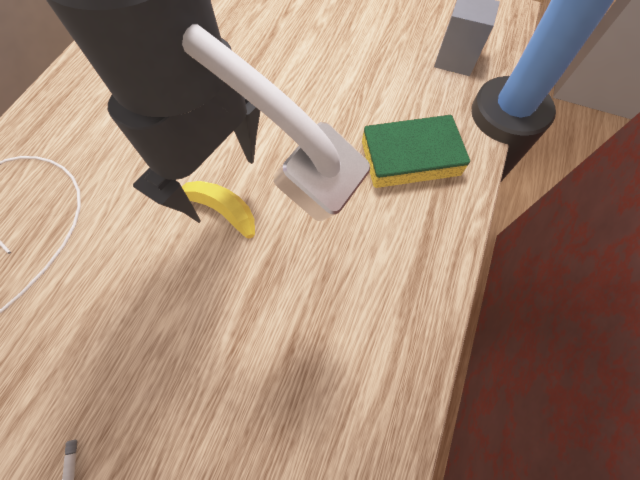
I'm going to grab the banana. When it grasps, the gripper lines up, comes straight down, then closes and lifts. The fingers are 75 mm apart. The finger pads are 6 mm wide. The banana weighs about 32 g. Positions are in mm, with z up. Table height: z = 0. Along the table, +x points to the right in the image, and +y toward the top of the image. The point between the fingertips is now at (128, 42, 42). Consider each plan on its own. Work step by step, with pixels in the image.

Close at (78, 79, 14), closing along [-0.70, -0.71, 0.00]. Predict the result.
Open fingertips: (159, 195) and (216, 153)
Their height above the table: 14 mm
Way in: clear.
Between the pads: nothing. They close 5 mm to the side of it.
Answer: The fingers miss it, and close on air.

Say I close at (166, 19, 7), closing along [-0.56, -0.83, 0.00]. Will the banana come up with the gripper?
Open fingertips: (246, 257) and (291, 202)
Their height above the table: 7 mm
Way in: clear.
Between the pads: nothing. They close 7 mm to the side of it.
Answer: No
